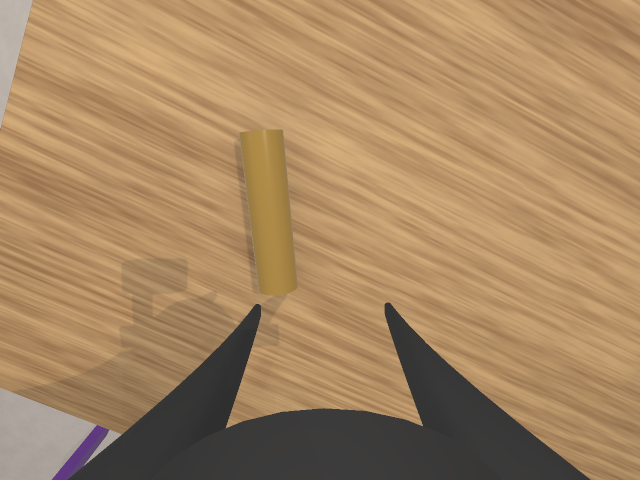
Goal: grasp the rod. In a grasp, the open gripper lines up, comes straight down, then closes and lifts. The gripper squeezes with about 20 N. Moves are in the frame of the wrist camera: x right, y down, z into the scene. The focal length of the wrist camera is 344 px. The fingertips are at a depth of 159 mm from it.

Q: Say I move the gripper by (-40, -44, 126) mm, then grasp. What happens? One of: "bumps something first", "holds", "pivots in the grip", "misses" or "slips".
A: holds

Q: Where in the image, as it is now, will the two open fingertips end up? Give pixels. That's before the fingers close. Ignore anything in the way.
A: (238, 225) and (307, 224)

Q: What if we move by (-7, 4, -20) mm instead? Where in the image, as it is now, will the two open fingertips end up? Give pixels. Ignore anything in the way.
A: (236, 329) and (377, 327)

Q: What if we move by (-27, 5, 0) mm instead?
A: (202, 320) and (325, 318)

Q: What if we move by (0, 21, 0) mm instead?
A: (261, 354) and (384, 352)

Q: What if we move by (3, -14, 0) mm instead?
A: (267, 279) and (391, 278)

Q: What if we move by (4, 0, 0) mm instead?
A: (270, 309) and (393, 308)

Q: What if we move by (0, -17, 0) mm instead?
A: (261, 272) and (384, 270)

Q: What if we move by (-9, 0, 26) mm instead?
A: (253, 299) and (359, 298)

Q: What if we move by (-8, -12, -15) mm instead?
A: (236, 288) and (372, 286)
